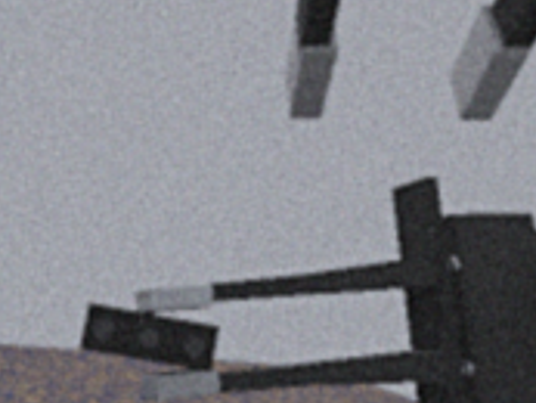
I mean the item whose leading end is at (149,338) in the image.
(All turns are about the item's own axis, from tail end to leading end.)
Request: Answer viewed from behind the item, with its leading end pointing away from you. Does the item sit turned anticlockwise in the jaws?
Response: yes
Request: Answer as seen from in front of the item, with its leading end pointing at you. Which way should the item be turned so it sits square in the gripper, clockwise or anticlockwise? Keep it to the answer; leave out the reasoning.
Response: anticlockwise
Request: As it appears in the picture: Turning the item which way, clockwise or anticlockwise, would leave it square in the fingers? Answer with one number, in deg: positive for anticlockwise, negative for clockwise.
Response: 15
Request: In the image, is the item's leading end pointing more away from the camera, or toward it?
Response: toward
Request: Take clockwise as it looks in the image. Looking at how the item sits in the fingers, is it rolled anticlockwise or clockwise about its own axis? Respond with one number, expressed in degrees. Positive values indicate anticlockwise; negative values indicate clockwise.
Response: -15
